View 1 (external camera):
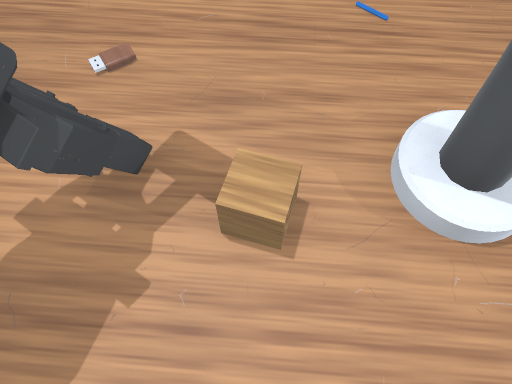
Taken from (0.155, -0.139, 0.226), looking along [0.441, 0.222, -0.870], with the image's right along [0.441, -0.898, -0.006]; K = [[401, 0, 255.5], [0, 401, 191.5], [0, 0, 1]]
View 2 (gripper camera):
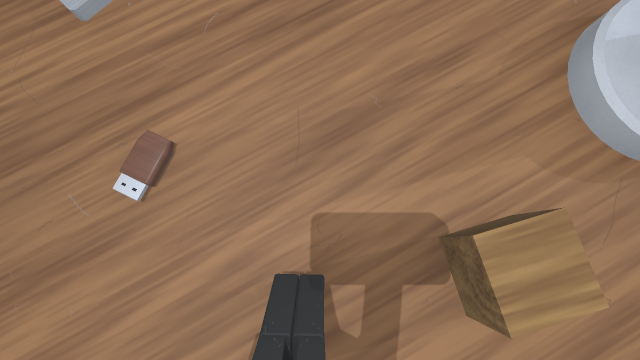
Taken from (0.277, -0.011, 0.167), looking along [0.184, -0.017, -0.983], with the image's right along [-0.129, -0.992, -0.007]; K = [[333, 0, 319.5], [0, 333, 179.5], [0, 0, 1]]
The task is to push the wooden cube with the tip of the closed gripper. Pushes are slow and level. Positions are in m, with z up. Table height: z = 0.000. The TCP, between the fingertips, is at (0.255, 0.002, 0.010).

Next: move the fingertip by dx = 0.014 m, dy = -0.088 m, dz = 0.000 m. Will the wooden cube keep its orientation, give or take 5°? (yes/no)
no

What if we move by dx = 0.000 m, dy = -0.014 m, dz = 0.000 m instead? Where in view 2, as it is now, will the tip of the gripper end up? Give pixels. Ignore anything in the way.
(330, 290)
